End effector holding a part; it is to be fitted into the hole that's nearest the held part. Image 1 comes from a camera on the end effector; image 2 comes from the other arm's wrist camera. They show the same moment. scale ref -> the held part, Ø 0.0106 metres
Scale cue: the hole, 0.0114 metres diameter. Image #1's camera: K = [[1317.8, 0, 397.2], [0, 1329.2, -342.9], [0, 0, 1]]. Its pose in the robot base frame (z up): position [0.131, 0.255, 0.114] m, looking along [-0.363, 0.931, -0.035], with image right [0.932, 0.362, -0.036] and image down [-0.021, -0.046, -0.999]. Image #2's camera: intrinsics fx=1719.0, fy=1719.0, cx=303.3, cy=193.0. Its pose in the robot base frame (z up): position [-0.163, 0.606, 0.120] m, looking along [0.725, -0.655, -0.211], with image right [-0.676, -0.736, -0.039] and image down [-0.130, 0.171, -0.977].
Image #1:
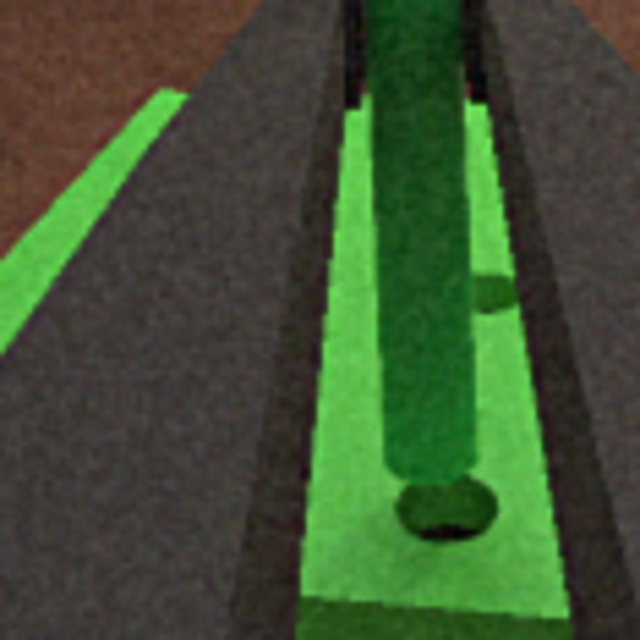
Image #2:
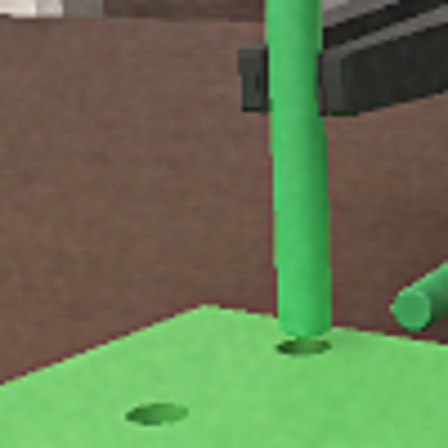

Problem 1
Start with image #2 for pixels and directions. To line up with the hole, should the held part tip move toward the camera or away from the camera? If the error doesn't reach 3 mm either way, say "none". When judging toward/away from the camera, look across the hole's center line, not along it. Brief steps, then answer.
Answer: Image #2: lower end at (305, 330), hole at (303, 347)
Image #1: lower end at (431, 460), hole at (446, 507)
Let g be the gap along the axis, d the offset away from image #2's camera, and s the offset to the right in image #2
s ≈ 0.6 mm
In image #2 it looks 3.2 mm out along the axis: 0.95 g + 0.3 d = 3.2
In image #1 it looks 4.3 mm out along the axis: 0.82 g - 0.5 d - 0.26 s = 4.3
Solving: g = 4.1 mm, d = -2.2 mm
Answer: none
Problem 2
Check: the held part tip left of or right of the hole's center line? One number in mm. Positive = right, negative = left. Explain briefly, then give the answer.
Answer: Lower end at (305, 330), hole at (303, 347)
Gap along the axis ≈ 4.1 mm
Pushed straight in, it lands at (306, 350)
Its miss has a component of 2.9 px right
Scale that way ≈ 5.02 px/mm
Offset = 2.9 / 5.02 = 0.6 mm
Answer: 0.6
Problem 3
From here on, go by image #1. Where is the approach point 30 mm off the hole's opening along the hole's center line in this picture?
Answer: (437, 233)
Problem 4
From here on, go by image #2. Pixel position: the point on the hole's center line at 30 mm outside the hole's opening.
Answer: (297, 200)
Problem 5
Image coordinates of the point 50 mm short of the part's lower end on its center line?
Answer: (296, 80)
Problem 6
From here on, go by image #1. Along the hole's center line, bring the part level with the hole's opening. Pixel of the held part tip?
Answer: (432, 496)
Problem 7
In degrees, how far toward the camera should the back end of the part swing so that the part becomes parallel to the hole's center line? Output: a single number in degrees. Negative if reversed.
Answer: 0
